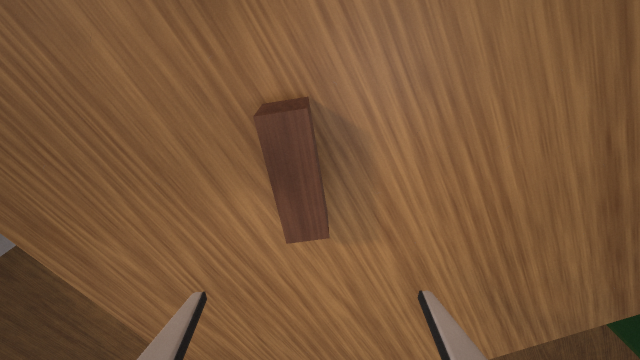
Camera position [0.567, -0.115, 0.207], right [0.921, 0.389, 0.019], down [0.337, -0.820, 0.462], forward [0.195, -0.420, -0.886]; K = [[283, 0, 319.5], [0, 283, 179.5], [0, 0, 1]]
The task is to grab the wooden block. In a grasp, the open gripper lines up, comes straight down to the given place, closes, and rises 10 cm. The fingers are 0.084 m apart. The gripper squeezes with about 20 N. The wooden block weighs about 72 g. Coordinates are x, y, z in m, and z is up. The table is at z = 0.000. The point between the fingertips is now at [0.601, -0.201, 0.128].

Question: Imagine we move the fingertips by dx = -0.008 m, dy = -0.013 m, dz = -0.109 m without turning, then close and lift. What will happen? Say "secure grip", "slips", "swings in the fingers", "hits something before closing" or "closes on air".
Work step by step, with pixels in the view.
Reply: Open fingertips: [240, 183] and [352, 183]
Their height above the table: 0.019 m
Way in: clear.
The fingers overlap it by 0.016 m from their tips.
Width at the pads: 0.034 m
Once gripped, the pads press on it about 10° from head-on.
Weight: about 72 g
Center of mass: [297, 173], 0.009 m horizontally from the middle of where it's gripped
The pads can hold that.
Answer: secure grip

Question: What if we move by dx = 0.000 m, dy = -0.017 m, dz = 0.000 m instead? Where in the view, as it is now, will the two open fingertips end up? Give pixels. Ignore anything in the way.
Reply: [197, 321] and [396, 320]

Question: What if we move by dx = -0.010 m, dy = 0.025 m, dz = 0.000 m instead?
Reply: [194, 242] and [432, 241]
